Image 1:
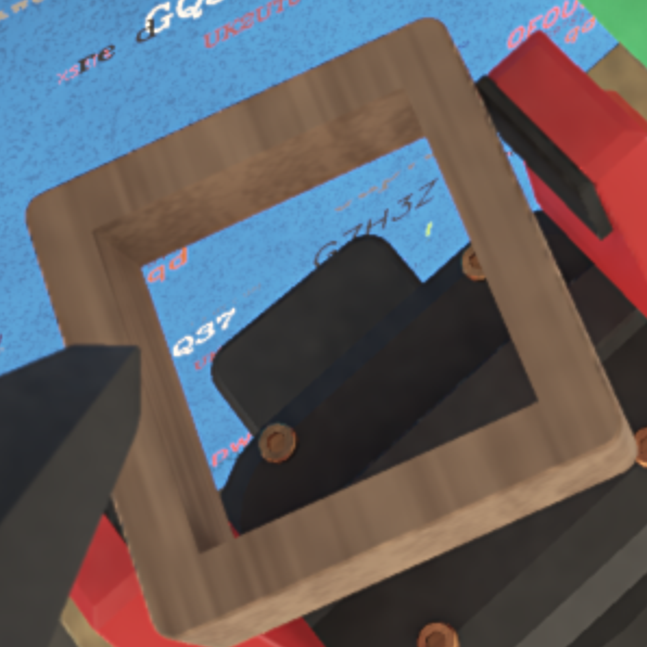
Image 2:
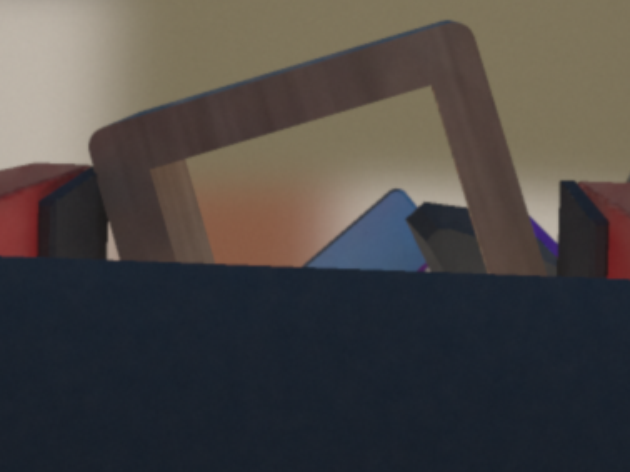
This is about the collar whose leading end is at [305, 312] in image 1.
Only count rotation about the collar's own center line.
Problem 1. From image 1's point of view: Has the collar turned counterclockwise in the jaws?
no
